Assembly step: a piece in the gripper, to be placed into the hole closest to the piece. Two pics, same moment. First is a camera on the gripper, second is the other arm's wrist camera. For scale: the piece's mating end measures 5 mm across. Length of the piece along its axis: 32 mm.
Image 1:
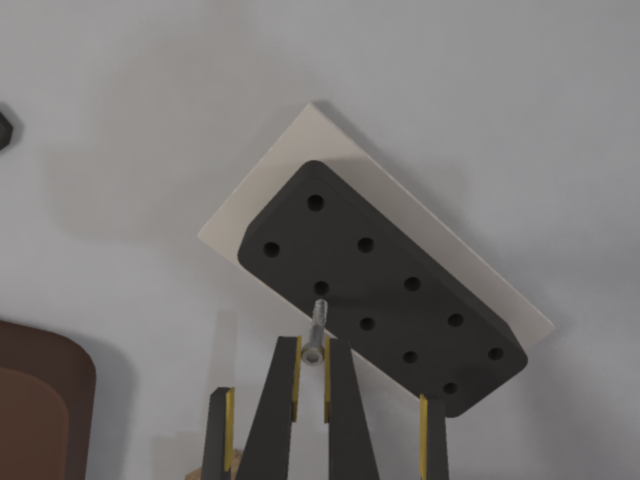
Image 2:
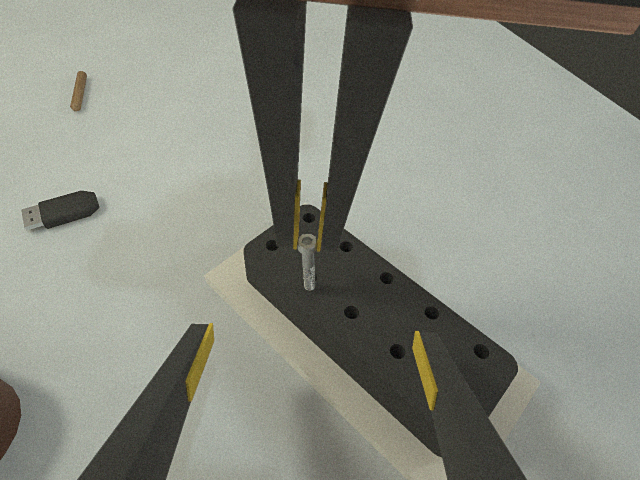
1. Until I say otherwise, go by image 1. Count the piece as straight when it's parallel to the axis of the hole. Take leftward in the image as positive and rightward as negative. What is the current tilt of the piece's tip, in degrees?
-5°
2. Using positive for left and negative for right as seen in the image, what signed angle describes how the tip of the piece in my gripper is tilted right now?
-5°
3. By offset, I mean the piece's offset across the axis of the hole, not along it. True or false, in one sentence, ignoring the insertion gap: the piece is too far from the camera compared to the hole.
True, it is too far from the camera.
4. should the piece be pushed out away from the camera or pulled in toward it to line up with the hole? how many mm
pulled in toward the camera, 6.0 mm
